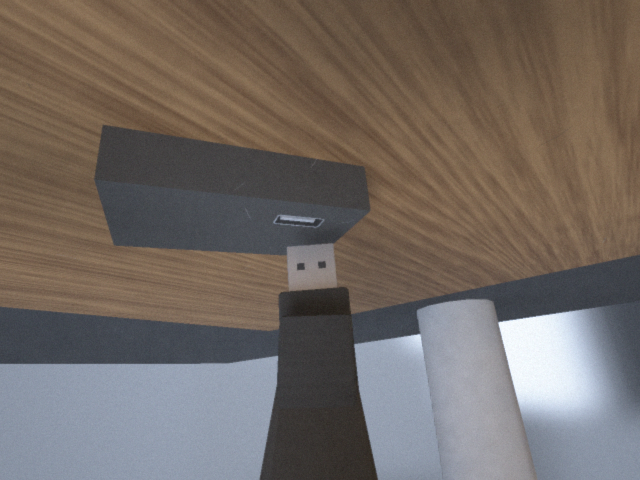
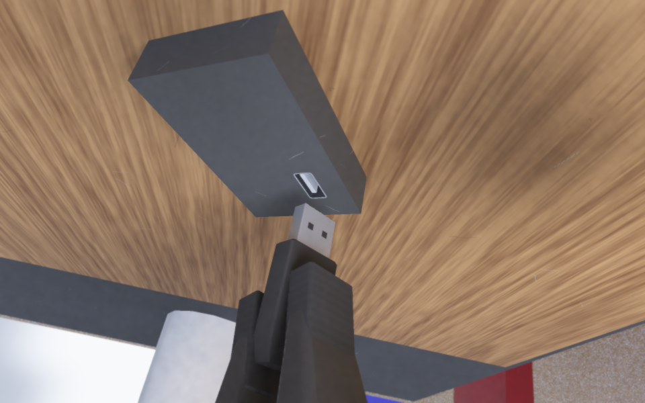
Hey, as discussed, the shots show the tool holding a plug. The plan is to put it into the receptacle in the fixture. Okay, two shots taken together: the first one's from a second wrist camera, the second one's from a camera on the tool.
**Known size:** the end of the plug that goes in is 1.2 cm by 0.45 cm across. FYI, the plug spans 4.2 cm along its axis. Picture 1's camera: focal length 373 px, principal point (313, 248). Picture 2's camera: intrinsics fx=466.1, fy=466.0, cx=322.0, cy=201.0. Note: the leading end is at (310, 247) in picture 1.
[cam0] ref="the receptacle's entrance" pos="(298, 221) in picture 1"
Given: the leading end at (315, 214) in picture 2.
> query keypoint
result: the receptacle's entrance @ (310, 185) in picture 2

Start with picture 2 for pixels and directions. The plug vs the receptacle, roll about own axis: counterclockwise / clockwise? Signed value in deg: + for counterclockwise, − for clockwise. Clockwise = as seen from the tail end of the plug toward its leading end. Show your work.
Across its leading end, its midline runs from (300, 204) to (330, 223)
Matched to the receptacle, that would run from (307, 203) to (323, 224)
So it's rolled about 24° counterclockwise
=> +24
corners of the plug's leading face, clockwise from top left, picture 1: (286, 246), (333, 242), (333, 248), (288, 252)
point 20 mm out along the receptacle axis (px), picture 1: (303, 293)
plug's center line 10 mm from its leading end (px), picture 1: (313, 284)
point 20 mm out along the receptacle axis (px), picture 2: (296, 248)
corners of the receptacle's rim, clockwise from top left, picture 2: (294, 174), (310, 173), (326, 197), (310, 197)
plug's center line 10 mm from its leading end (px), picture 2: (309, 246)
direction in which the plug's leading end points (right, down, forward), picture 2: [0.17, -0.85, 0.50]
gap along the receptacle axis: 8.5 mm
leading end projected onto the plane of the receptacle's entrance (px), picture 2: (321, 188)
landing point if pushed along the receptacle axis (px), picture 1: (308, 217)
